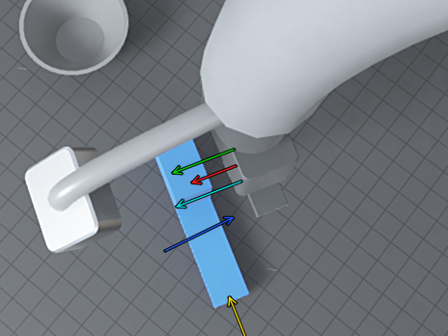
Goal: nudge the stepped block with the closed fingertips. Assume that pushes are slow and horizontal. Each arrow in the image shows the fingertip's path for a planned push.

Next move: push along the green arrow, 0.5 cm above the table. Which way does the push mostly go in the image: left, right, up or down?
left

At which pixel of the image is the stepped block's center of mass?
[189, 191]

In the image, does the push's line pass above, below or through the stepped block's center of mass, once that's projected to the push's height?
Above it

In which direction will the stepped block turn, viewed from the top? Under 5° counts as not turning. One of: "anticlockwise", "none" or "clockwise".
anticlockwise
